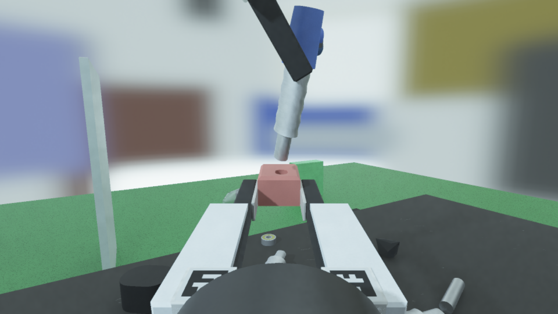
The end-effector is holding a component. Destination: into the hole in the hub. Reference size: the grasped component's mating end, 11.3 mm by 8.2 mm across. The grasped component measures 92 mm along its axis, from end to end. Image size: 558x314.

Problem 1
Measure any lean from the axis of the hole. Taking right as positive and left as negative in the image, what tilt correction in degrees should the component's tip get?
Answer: 10°
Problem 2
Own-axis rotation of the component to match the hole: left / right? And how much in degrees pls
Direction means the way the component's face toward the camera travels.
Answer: Can't tell exactly from this view: somewhere between 47° left and 18° left. A closer look or another angle would help.
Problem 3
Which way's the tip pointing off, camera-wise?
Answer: Away from the camera.
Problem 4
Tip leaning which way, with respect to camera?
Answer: Away from the camera.
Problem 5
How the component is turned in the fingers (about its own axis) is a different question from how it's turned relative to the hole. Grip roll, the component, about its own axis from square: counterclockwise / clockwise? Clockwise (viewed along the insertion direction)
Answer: counterclockwise
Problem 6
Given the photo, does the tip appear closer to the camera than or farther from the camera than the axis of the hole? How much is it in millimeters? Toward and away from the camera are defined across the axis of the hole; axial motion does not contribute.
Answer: Unclear from this view: somewhere between 8 mm closer and 2 mm farther. I'd look again from closer, or from another side.
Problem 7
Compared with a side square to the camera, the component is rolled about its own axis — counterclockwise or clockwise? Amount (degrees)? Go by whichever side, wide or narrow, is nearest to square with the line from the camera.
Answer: Can't tell exactly from this view: somewhere between 10° counterclockwise and 39° counterclockwise. I'd look again from closer, or from another side.
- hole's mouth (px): (281, 171)
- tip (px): (280, 157)
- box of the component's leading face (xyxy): [274, 154, 287, 161]
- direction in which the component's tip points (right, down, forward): [-0.17, 0.90, 0.40]
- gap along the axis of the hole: 10 mm
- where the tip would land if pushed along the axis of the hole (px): (280, 171)
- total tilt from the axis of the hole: 14°
